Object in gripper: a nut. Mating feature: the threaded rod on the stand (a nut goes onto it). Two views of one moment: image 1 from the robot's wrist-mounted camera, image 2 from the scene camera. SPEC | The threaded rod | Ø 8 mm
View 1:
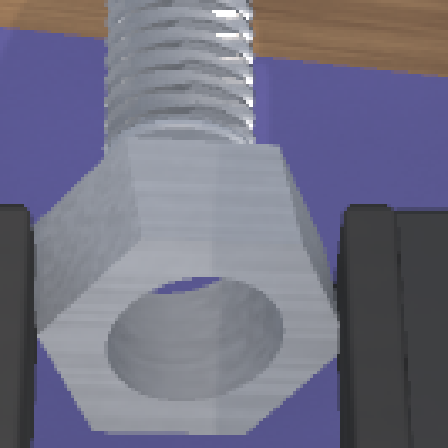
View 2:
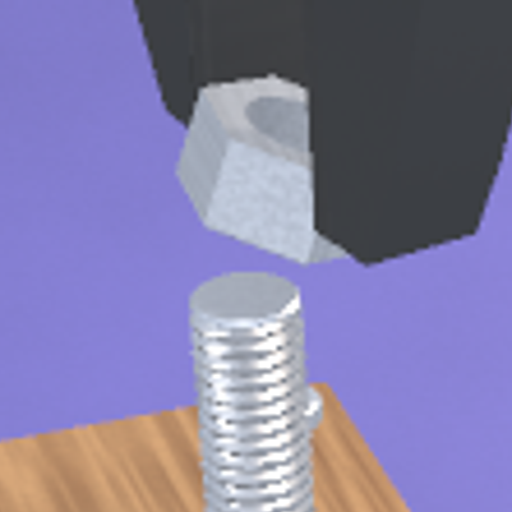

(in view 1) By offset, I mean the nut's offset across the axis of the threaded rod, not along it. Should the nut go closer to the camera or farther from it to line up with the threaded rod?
Farther

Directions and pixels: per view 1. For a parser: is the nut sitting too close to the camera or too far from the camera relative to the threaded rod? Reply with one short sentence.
It is too close to the camera.

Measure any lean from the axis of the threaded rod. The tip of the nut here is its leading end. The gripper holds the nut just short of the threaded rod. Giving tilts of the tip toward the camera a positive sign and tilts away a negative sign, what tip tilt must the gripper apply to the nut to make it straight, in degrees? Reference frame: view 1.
+18°

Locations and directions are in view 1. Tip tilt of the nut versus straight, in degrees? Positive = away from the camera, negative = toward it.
+18°

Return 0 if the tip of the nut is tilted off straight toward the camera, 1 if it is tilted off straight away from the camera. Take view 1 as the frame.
1

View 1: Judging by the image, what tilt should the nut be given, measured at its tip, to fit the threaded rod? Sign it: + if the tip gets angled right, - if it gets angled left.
8°

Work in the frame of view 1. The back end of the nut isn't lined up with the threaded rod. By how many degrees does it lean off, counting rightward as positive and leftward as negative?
+8°
